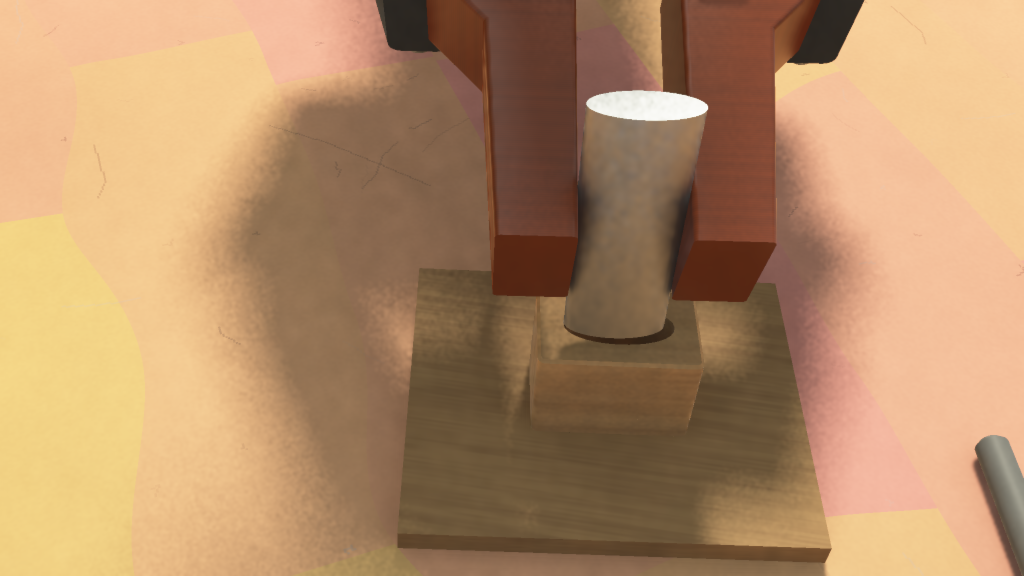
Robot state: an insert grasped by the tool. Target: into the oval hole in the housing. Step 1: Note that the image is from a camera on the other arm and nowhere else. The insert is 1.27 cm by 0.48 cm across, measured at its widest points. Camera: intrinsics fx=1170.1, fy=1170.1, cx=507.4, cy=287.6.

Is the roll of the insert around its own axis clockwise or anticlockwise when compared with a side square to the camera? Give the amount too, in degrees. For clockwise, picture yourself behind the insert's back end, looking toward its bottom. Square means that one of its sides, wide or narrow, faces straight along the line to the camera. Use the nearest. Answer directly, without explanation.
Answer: 10 degrees anticlockwise
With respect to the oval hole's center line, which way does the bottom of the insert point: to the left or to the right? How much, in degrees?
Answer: 1 degree right
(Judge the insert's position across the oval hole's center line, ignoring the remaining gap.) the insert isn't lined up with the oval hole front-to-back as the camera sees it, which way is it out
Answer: forward, toward the camera
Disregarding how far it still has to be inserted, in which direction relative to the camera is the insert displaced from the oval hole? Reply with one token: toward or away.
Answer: toward
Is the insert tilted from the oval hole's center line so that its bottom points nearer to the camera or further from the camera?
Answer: Further
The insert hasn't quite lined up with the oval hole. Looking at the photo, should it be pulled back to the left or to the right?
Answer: It should be pulled back to the right.
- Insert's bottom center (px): [613, 323]
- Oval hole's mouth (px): [618, 325]
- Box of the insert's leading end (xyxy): [564, 309, 662, 338]
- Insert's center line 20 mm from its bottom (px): [631, 209]
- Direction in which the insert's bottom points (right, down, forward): [-0.03, 0.67, 0.74]
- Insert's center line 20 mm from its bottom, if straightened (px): [634, 205]
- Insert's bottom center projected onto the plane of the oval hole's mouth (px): [610, 339]
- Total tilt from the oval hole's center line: 2 degrees
